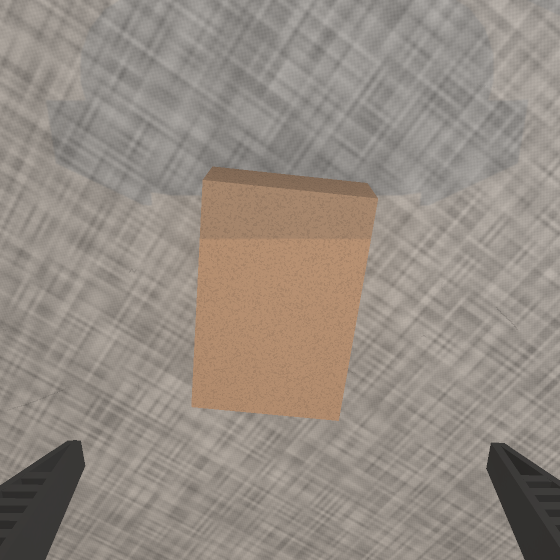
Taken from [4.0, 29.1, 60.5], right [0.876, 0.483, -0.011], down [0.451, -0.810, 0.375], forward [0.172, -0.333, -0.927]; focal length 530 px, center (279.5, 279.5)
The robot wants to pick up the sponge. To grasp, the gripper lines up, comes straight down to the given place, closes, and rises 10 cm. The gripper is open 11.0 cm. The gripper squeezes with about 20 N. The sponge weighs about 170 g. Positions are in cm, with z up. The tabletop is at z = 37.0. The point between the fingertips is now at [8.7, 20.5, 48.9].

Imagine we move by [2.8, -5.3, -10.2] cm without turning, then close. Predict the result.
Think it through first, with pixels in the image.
Open fingertips: [171, 410] and [394, 411]
Their height above the table: 1.7 cm
Way in: clear.
The fingers overlap it by 1.2 cm from their tips.
They meet a corner or a slope.
That's too steep for friction to hold.
Answer: It slips out as the fingers close.

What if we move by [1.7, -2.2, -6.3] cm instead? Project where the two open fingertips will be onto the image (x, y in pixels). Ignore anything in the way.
[159, 402] and [432, 403]

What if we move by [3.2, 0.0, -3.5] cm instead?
[207, 421] and [528, 423]

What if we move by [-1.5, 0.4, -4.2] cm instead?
[90, 342] and [416, 344]
